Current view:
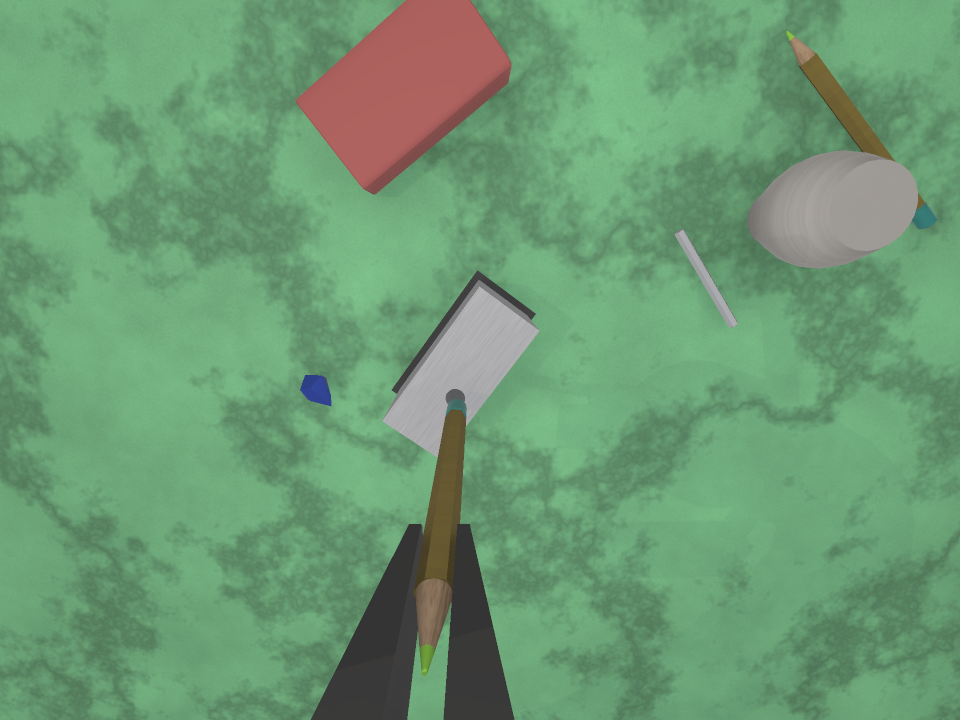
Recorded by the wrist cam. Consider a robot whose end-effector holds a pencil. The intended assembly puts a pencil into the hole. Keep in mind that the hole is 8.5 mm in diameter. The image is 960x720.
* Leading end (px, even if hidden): x=457, y=407
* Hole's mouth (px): x=455, y=398
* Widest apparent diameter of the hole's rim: 20 px
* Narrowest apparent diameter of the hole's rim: 19 px
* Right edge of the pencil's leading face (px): x=464, y=408
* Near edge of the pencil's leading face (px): x=457, y=400
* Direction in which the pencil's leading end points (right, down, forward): [0.00, -0.22, 0.97]
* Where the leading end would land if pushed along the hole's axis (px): x=458, y=398
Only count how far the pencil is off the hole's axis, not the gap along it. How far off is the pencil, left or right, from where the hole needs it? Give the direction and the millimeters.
1.2 mm right
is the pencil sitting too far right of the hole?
yes
